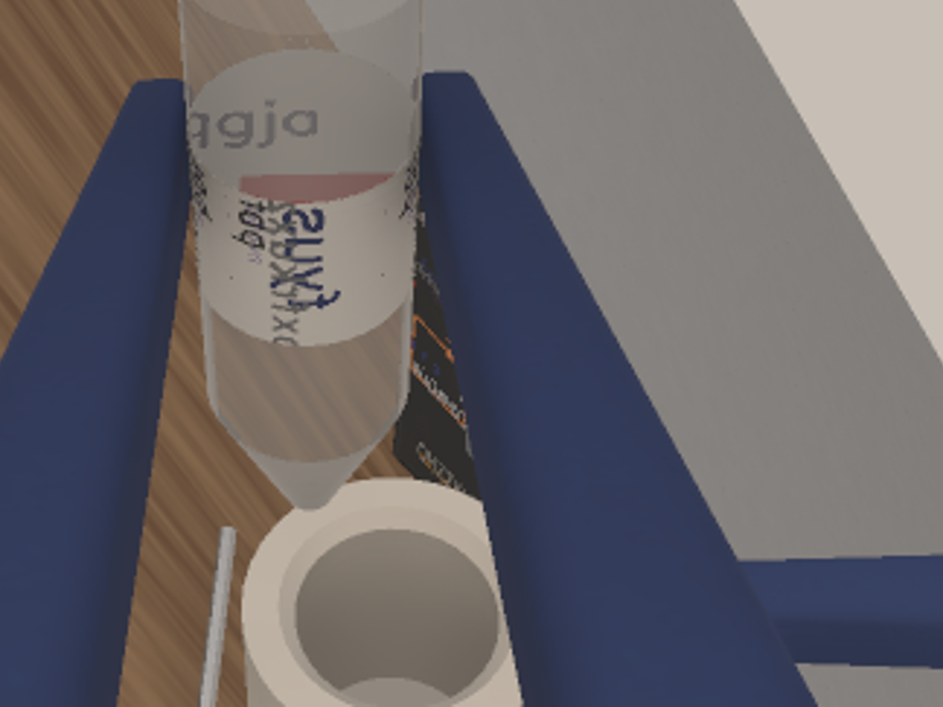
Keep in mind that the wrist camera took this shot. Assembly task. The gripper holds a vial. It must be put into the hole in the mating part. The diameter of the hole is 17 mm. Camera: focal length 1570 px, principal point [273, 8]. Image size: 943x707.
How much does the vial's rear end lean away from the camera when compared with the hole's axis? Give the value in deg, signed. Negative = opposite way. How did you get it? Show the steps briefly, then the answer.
Tip at [309, 490]
30 mm back along its center line: [305, 225]
If it were straight, that would be at [301, 212]
The difference has a component of 12.1 px nearer to the camera
At about 9.68 px/mm, that's 12.1 / 9.68 = 1.2 mm
Its rear end leans asin(1.2 / 30) = 2° that way, so its tip points further from the camera
So: -2

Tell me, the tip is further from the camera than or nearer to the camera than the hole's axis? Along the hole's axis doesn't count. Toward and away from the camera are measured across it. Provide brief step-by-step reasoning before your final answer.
Tip at [309, 490], hole at [396, 604]
Gap along the axis ≈ 10.2 mm
Pushed straight in, it lands at [311, 569]
Its miss has a component of 34.0 px further from the camera
Scale that way ≈ 10.38 px/mm
Offset = 34.0 / 10.38 = 3.3 mm
So: Further
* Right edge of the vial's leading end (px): [332, 490]
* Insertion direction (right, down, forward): [0.03, 0.82, 0.57]
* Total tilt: 2 degrees
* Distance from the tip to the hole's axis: 7.8 mm
